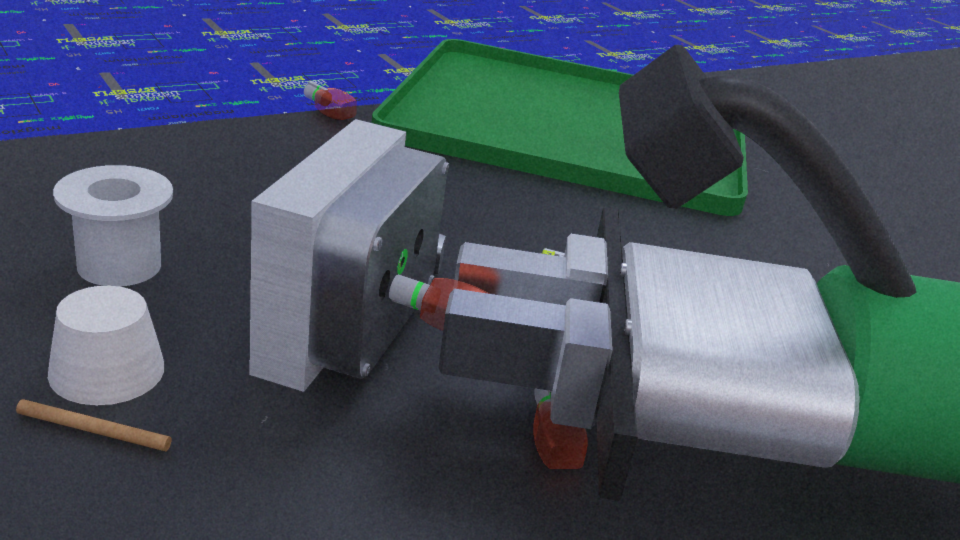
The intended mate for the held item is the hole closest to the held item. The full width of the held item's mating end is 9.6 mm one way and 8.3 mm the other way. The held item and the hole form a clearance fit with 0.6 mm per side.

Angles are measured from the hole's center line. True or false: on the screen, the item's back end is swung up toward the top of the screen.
False
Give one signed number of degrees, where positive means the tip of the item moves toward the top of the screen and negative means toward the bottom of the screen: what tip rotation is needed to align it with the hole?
-2.8
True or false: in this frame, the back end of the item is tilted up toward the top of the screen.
False
